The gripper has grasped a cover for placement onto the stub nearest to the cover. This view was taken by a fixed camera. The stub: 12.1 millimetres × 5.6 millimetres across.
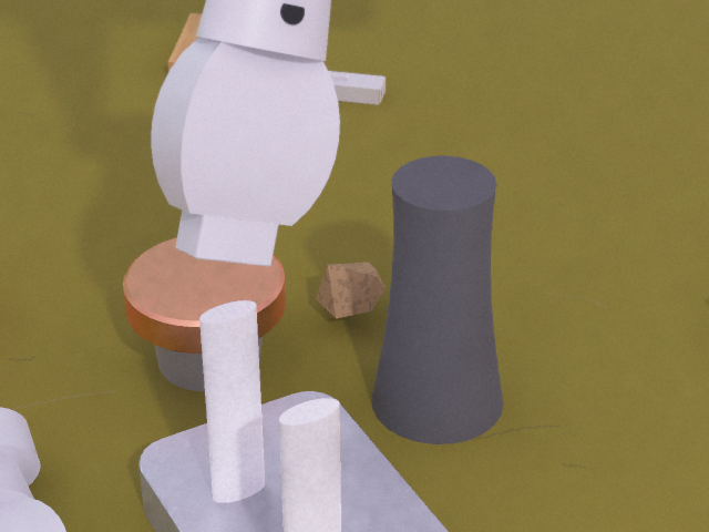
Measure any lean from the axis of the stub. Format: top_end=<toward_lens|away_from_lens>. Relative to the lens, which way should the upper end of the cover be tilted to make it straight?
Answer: top_end=toward_lens

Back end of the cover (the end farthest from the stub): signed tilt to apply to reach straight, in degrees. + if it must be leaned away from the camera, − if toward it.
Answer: -26°

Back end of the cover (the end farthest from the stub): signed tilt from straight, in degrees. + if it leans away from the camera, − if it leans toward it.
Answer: 26°

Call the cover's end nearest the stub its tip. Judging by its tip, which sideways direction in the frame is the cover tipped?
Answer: Left

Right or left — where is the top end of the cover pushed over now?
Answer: It is pushed over to the right.

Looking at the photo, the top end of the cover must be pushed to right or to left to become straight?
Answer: left

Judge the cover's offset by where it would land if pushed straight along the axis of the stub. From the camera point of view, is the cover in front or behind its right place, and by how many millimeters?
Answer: In front, 1.8 mm

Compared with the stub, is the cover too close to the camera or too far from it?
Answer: Too close

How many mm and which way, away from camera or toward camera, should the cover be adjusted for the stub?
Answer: 1.8 mm away from the camera.
